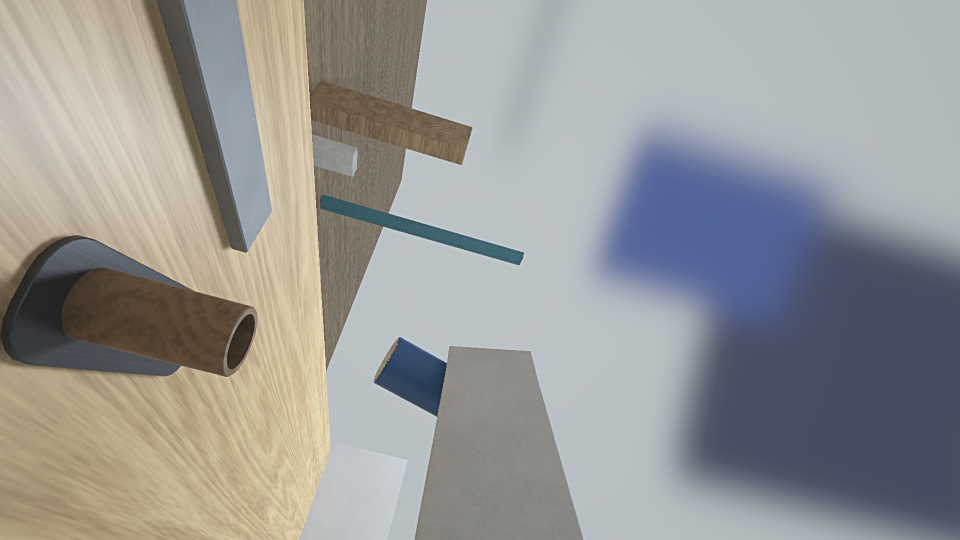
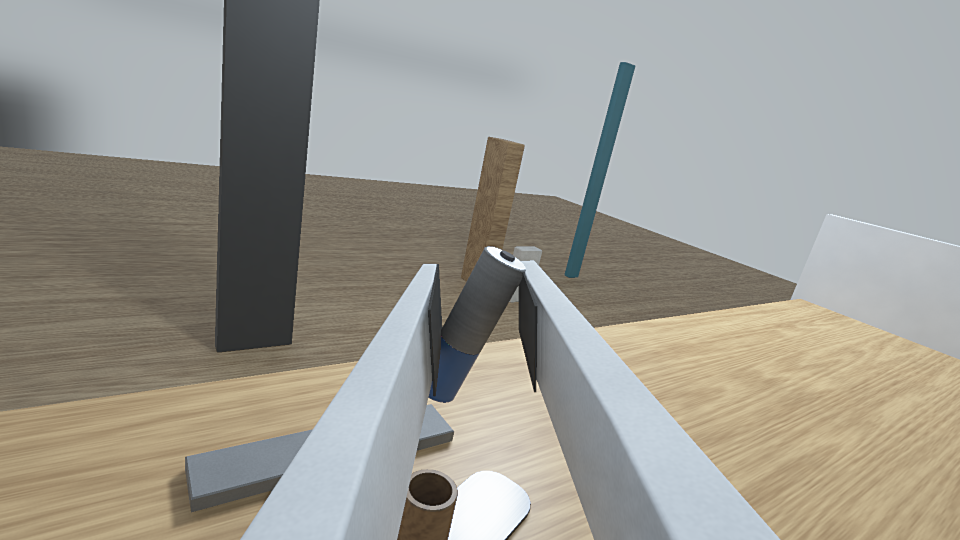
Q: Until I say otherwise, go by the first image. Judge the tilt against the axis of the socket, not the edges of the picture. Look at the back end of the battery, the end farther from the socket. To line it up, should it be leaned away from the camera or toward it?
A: Toward it
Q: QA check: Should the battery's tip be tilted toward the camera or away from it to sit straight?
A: The tip should be tilted 8° away from the camera.
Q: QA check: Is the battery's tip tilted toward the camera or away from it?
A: The tip is tilted 8° toward the camera.
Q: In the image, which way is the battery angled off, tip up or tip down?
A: Tip up
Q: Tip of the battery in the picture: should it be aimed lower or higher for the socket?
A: lower
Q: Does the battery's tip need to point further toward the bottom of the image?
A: Yes
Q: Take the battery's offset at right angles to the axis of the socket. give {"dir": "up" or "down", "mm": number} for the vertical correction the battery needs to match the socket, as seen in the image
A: {"dir": "down", "mm": 5.2}
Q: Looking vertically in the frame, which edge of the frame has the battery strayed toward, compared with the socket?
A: The top edge
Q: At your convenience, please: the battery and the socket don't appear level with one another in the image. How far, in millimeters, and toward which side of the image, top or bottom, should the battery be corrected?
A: Toward the bottom, 5.2 mm
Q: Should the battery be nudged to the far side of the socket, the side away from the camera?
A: Yes
